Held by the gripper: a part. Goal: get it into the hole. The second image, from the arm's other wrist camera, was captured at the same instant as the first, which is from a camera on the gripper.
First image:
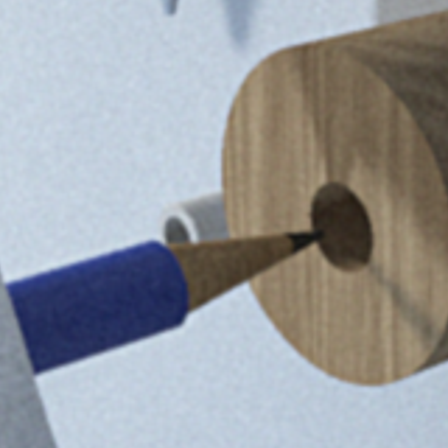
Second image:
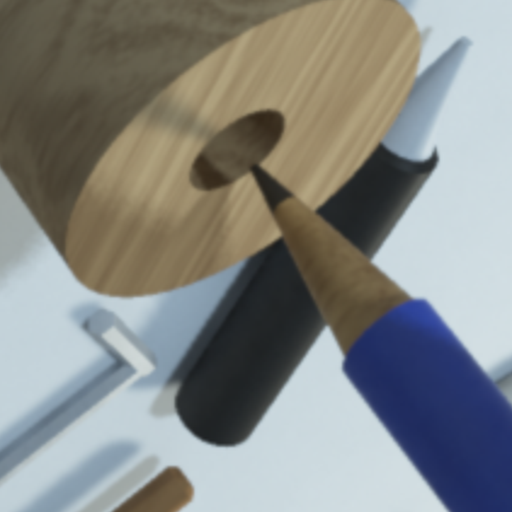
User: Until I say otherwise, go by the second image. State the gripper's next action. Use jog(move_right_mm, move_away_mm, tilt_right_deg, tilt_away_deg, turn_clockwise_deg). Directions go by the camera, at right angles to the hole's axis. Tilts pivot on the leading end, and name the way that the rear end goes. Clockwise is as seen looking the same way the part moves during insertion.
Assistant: jog(-0.2, -0.1, 0, 0, 0)
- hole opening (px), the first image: (340, 227)
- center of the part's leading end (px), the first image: (322, 233)
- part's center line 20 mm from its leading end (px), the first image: (184, 277)
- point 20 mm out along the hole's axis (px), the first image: (205, 271)
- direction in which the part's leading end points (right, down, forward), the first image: [0.84, -0.25, 0.48]
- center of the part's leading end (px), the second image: (254, 167)
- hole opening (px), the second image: (238, 150)
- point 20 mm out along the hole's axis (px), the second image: (350, 293)
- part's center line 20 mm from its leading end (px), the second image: (367, 313)
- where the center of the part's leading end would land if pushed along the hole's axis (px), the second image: (239, 149)
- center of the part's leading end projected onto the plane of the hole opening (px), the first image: (339, 228)
